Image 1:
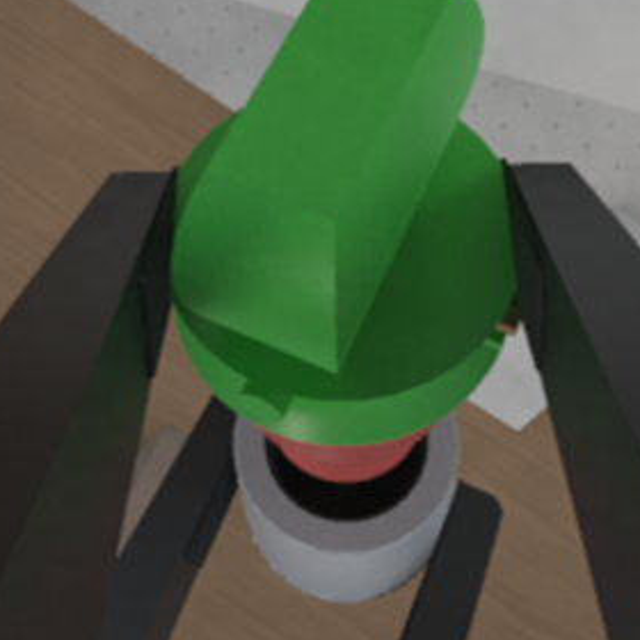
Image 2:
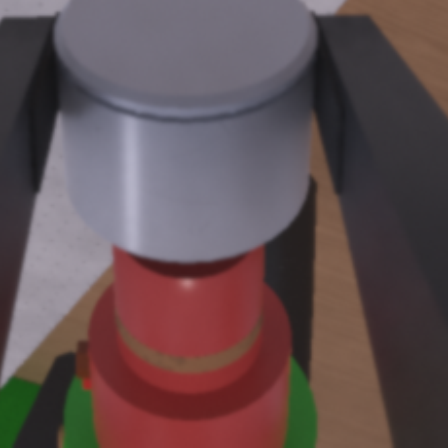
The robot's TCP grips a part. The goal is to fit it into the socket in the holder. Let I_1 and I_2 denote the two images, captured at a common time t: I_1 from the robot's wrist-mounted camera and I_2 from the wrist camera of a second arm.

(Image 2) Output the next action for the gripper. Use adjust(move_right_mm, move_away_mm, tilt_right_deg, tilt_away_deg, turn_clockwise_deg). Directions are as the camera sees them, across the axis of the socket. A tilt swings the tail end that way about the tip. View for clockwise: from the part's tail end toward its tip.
adjust(-0.1, -0.3, 0, 0, 0)
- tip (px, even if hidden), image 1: (345, 409)
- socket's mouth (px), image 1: (346, 438)
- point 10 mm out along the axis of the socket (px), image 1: (345, 412)
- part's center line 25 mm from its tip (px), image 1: (343, 334)
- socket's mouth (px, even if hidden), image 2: (186, 171)
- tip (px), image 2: (187, 225)
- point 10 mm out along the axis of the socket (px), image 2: (186, 225)
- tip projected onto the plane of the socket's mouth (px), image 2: (187, 170)
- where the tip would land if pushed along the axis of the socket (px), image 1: (345, 436)
